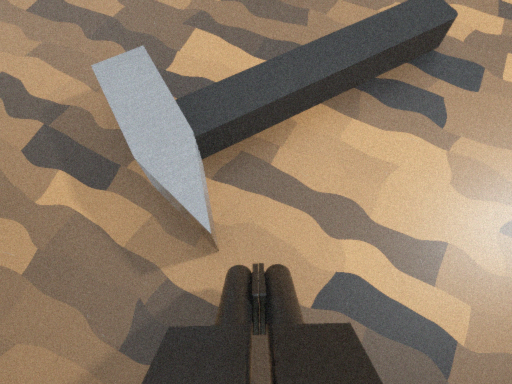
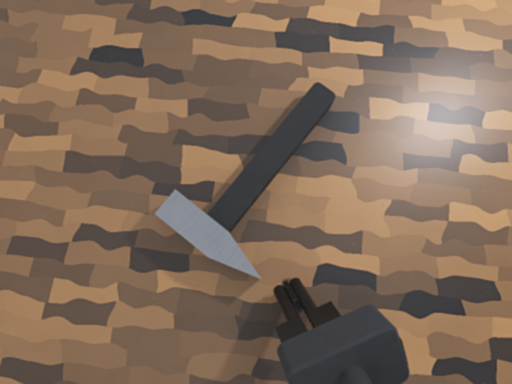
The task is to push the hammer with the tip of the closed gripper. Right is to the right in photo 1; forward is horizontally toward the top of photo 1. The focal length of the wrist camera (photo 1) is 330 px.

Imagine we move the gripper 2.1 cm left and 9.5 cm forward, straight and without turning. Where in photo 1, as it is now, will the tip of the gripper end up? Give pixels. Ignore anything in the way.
(220, 102)

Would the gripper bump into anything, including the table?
Yes.
